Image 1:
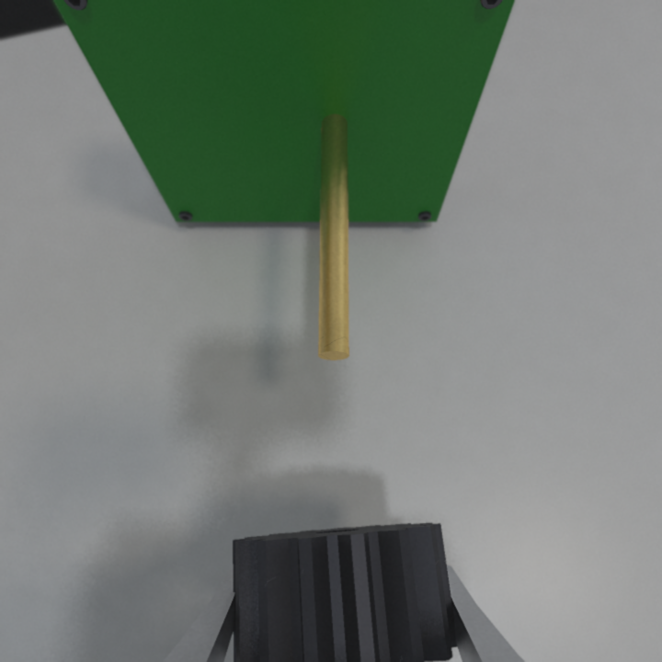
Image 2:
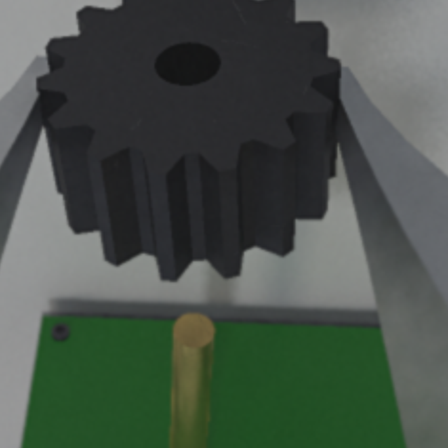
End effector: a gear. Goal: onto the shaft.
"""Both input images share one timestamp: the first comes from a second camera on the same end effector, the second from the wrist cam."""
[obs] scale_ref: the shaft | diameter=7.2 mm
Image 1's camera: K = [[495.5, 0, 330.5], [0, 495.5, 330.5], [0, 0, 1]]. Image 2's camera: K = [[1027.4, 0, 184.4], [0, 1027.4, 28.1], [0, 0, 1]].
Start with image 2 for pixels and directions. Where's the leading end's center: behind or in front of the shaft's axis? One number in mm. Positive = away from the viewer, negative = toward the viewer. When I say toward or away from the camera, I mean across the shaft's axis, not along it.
+3
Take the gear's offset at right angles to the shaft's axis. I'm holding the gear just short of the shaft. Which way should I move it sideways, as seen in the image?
Right.
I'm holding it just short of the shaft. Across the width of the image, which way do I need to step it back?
To the right.
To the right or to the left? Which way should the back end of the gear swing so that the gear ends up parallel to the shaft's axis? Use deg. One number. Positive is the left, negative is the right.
-4.6
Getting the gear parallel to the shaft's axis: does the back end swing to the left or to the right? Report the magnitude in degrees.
right, 4.6 degrees
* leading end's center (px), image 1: (336, 531)
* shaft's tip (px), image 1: (333, 355)
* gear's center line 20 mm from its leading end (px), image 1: (344, 640)
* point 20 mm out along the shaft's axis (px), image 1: (333, 443)
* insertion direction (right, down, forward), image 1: [0.01, -0.94, 0.34]
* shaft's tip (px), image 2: (193, 330)
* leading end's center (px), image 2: (195, 169)
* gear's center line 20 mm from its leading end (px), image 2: (188, 72)
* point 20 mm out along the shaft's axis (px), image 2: (197, 257)
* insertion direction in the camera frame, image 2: [-0.02, 0.78, 0.62]
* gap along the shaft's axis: 38 mm
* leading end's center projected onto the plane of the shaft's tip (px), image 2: (189, 316)
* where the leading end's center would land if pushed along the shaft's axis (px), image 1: (337, 359)
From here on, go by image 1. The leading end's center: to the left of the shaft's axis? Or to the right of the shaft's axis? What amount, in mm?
right, 1 mm
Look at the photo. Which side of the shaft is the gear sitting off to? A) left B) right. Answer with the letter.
B
